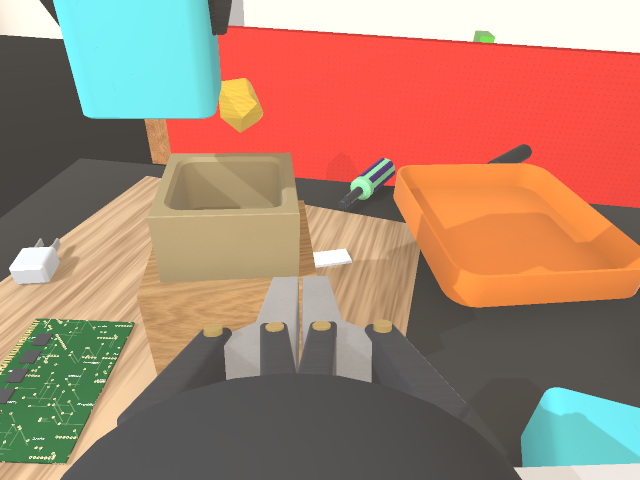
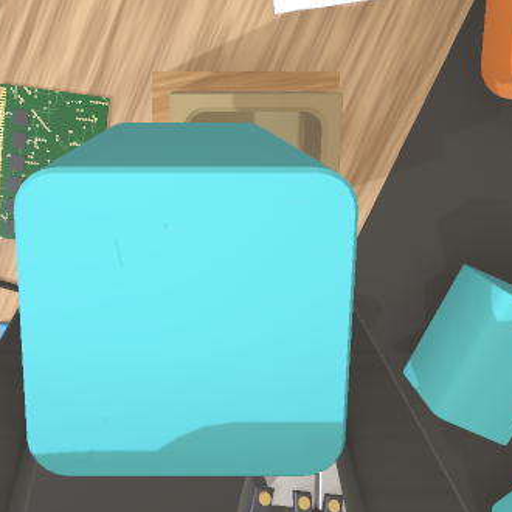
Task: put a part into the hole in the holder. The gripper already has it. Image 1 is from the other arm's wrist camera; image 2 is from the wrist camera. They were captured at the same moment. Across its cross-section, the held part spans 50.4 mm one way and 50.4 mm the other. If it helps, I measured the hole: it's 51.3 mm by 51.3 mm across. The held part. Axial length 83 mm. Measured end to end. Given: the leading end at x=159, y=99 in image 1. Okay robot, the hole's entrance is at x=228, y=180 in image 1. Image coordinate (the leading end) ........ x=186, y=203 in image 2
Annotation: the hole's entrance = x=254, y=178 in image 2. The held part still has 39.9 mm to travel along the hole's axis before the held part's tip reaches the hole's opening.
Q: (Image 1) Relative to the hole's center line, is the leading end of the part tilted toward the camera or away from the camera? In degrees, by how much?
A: 0°

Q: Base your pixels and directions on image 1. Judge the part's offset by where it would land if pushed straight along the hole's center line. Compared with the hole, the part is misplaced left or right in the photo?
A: Left

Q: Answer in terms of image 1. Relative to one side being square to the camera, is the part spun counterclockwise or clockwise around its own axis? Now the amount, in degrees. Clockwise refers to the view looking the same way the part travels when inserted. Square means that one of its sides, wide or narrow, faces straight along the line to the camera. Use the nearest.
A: 12° clockwise
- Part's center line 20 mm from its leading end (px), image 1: x=151, y=49
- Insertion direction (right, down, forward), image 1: [-0.04, 0.82, 0.57]
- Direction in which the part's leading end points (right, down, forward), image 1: [-0.04, 0.82, 0.57]
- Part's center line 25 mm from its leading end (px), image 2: x=186, y=226
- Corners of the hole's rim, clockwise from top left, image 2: x=188, y=112, x=324, y=112, x=318, y=242, x=188, y=242
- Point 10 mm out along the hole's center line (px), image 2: x=258, y=183
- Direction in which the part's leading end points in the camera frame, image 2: [0.00, -0.17, 0.99]
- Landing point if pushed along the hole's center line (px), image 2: x=186, y=179
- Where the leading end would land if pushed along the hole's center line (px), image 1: x=173, y=181

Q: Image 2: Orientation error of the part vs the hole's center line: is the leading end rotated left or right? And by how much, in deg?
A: 0°

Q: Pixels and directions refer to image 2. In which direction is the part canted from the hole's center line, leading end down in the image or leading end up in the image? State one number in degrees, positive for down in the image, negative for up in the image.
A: 0
